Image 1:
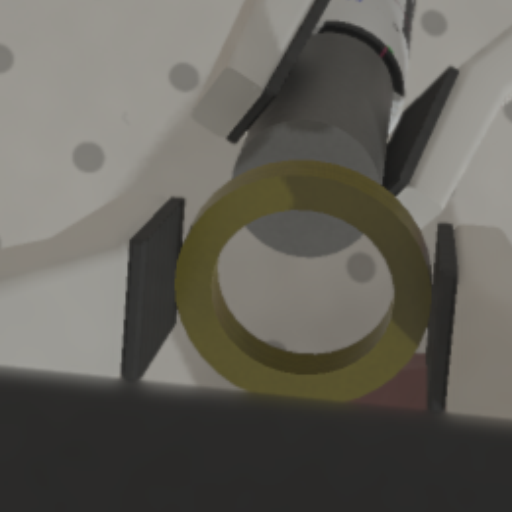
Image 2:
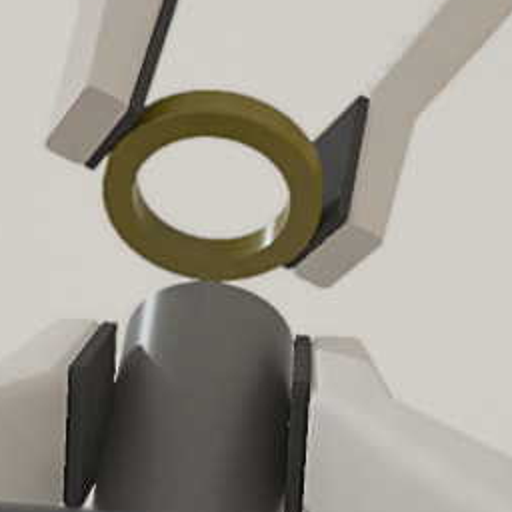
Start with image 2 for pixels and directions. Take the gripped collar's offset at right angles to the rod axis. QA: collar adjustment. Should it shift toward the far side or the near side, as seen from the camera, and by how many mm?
Far side, 1.4 mm

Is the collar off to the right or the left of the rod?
It's off to the left.

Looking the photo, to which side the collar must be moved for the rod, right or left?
Right

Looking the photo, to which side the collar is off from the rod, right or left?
Left
